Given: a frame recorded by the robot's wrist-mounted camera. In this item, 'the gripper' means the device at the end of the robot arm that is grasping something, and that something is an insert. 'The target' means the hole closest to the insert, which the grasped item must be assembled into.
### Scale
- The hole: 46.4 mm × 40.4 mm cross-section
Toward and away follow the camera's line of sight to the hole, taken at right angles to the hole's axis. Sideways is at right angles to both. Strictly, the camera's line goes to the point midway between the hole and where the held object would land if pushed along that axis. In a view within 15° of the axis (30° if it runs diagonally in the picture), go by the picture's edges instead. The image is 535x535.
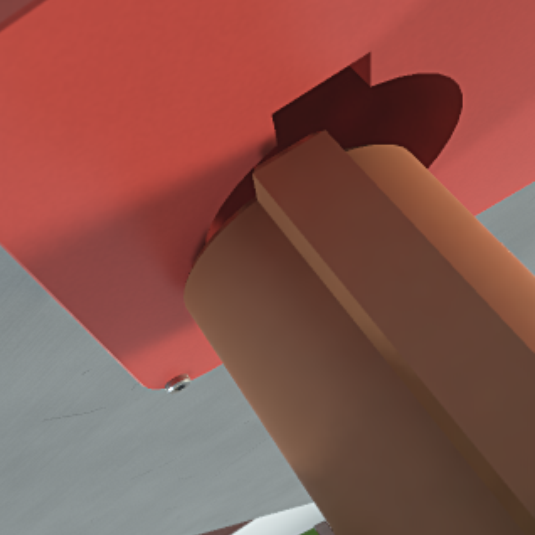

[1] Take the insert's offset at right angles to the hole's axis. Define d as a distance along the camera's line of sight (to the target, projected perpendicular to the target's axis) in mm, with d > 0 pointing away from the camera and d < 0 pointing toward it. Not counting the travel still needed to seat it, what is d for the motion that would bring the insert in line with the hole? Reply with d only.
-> -3
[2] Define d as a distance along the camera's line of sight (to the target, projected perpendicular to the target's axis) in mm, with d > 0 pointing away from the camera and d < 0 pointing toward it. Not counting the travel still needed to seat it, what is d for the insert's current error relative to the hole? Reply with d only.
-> 3
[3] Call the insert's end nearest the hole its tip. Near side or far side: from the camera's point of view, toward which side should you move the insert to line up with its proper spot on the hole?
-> Near side
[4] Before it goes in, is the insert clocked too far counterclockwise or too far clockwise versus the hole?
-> clockwise
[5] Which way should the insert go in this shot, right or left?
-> It should go right.
